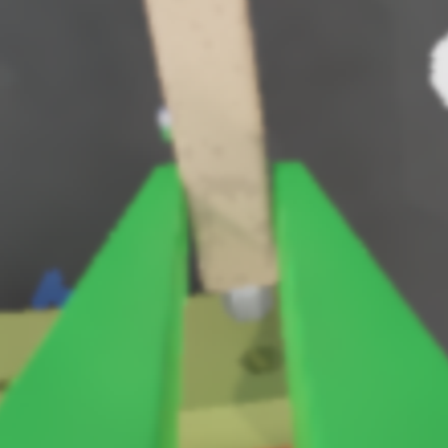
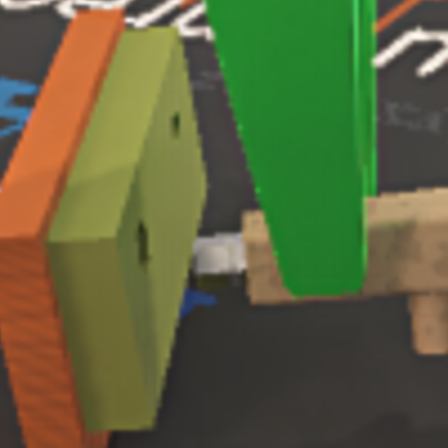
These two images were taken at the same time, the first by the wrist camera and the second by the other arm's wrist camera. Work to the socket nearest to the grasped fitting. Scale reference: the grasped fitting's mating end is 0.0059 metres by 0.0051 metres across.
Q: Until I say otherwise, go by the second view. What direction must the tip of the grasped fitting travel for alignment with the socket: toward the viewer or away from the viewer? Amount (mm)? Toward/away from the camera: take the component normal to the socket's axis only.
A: Toward, 2.5 mm
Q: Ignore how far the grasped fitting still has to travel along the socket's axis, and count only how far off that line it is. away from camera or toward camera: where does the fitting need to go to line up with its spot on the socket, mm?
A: toward camera, 2.5 mm
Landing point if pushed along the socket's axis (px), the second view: (149, 268)
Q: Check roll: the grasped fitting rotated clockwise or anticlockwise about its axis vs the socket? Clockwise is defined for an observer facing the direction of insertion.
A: Clockwise
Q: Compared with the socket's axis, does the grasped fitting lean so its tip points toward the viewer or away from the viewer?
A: Toward
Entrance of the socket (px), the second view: (143, 247)
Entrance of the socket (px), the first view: (263, 359)
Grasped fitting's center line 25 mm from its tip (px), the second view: (419, 241)
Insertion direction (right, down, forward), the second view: [-0.98, 0.09, 0.16]
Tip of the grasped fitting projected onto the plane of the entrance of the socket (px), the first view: (250, 345)
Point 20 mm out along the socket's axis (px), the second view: (321, 233)
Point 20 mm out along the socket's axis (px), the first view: (256, 217)
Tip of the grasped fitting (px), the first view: (248, 309)
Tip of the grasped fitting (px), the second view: (196, 264)
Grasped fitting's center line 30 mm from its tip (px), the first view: (211, 81)
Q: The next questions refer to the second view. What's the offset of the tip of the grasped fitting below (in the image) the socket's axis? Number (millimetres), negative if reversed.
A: 2.4
